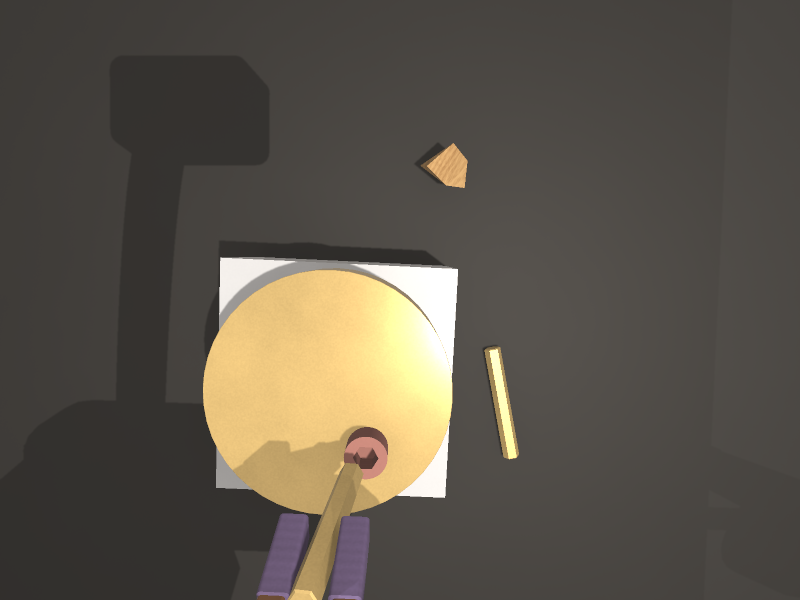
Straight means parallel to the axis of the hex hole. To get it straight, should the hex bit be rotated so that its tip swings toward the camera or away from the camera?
Away from the camera

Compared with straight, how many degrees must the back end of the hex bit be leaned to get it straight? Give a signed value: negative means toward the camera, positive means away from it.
-10°

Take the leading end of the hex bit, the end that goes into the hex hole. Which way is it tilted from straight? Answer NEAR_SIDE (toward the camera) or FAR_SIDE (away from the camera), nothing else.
NEAR_SIDE

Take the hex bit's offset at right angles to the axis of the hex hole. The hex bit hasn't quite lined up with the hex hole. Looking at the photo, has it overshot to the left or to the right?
It has overshot to the left.

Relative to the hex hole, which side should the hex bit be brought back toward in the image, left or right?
Right

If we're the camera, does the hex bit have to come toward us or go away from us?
toward us

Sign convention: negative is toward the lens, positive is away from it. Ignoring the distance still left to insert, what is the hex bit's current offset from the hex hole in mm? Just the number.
3

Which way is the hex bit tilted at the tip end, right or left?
Right

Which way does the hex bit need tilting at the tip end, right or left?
Left
